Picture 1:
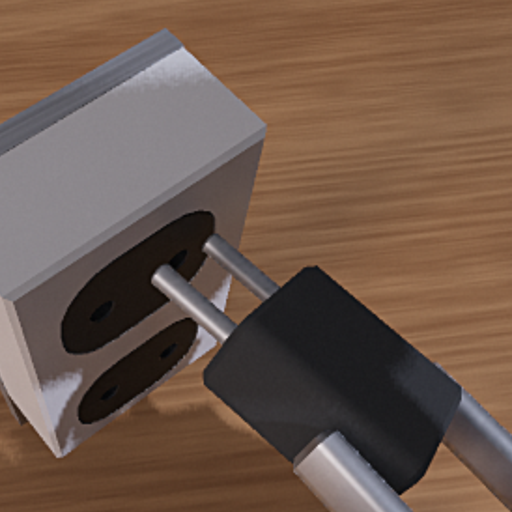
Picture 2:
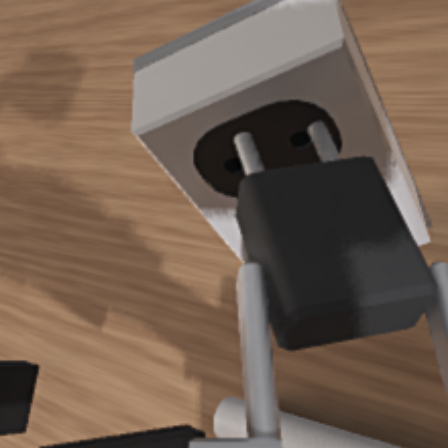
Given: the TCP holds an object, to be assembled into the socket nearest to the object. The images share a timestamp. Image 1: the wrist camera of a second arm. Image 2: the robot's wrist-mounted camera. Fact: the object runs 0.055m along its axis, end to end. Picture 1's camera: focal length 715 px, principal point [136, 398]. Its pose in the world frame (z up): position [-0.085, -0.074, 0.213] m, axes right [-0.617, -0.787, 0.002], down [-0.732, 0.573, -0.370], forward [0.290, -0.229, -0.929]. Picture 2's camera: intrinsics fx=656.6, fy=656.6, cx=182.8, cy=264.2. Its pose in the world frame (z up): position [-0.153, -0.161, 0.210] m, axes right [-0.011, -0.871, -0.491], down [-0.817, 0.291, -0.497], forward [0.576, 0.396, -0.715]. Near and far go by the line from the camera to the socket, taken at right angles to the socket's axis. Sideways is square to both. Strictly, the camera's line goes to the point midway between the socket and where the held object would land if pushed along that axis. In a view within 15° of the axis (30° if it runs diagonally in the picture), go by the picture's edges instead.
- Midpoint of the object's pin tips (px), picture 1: [184, 255]
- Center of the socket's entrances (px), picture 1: [140, 286]
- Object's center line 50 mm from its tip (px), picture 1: [393, 436]
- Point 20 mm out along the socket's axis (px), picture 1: [205, 358]
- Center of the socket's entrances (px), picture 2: [266, 153]
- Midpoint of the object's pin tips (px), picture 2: [279, 131]
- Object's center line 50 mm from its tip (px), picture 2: [349, 302]
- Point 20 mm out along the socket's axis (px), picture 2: [273, 211]
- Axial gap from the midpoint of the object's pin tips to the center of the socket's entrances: 0.41 cm
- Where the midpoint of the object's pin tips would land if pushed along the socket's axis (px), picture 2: [277, 120]
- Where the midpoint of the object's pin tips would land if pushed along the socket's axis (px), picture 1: [170, 240]

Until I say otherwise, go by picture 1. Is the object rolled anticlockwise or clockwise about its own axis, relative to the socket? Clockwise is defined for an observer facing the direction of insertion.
Clockwise

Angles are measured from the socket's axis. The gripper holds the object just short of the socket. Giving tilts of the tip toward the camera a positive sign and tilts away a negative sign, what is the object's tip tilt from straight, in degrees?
+10°

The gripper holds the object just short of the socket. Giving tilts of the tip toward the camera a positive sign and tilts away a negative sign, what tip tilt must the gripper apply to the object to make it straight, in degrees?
-10°

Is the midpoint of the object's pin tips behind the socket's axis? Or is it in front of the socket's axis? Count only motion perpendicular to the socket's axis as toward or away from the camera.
In front

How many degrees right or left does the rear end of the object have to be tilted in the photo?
6° left.

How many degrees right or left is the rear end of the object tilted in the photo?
6° right.

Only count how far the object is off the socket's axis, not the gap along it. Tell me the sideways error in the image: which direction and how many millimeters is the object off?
Right, 10.1 mm

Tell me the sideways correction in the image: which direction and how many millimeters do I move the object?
Left, 10.1 mm
